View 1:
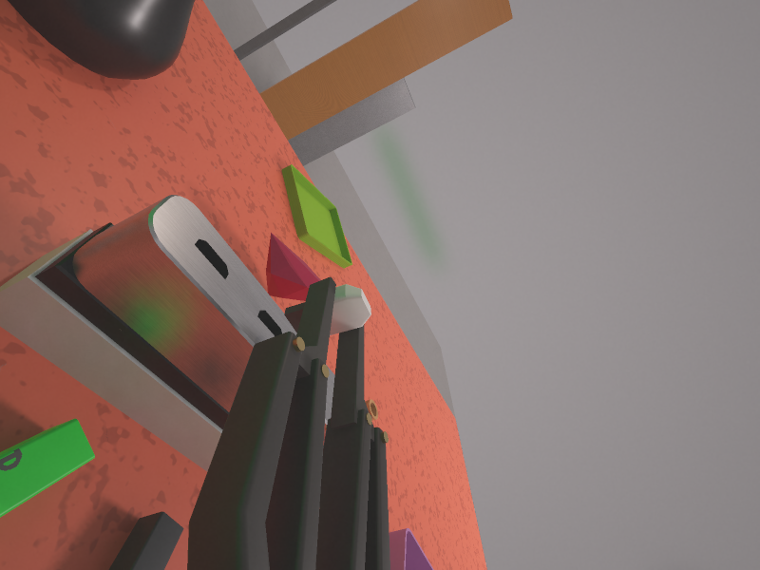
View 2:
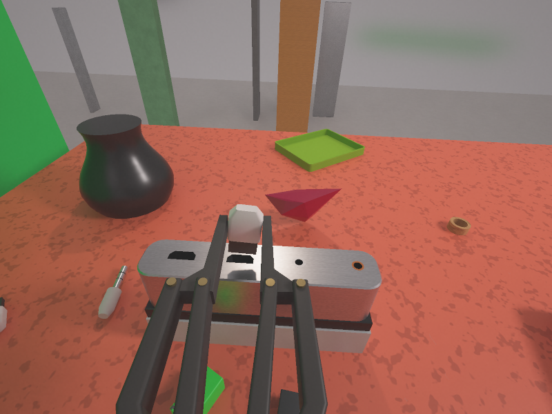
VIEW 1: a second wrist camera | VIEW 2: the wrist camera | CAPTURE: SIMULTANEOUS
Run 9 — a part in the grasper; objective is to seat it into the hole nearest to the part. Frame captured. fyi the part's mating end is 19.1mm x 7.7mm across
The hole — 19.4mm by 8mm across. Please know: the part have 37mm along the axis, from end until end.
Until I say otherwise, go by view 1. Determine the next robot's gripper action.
Swing the part's tail end 5° up in the image and 4° closer to the camera, pivoting on its tip. Turn it 3° clockwise, as seen from its tail end. Shift the part 3.4 mm up in the image and 0.7 mm farther from the camera. Then slide it straight in.

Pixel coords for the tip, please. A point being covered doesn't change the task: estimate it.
(294, 323)

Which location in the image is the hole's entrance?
(271, 324)

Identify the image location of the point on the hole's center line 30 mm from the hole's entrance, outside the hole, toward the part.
(324, 303)

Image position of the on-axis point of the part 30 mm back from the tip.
(353, 306)

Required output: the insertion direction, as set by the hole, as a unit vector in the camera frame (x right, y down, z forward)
[-0.90, 0.37, 0.24]

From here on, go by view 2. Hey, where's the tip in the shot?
(242, 249)

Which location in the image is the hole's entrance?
(240, 258)

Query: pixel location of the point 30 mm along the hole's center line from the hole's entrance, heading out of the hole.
(238, 227)

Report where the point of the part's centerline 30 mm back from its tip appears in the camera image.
(246, 216)

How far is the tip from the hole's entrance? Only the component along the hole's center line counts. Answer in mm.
12.2 mm

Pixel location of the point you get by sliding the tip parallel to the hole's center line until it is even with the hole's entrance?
(243, 261)

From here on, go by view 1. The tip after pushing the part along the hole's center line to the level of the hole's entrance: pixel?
(273, 331)
